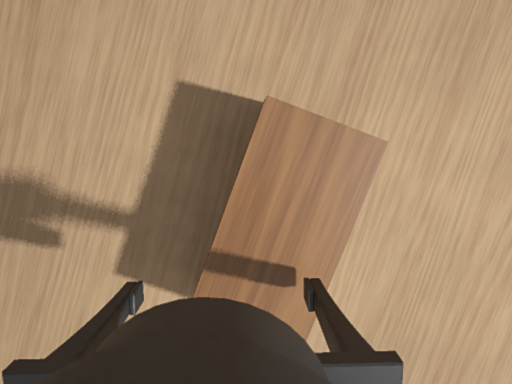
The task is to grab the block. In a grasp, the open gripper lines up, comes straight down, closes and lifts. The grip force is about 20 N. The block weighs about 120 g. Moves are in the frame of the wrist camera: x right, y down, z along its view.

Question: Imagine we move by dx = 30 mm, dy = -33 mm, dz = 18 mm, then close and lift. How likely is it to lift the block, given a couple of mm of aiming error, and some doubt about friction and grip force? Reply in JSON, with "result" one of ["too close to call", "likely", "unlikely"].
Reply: {"result": "too close to call"}

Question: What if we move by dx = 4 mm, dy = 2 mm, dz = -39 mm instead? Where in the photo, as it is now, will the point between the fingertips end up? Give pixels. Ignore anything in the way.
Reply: [225, 323]

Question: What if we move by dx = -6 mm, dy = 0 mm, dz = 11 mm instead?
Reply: [212, 282]

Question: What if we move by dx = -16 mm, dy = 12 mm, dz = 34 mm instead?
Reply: [197, 295]

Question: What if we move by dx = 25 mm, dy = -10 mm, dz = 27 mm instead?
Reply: [280, 255]

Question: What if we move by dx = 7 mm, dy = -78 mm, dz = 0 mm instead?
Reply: [240, 103]

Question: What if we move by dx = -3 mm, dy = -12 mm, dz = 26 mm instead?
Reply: [221, 251]

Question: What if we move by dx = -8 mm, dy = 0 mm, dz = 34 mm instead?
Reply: [214, 272]
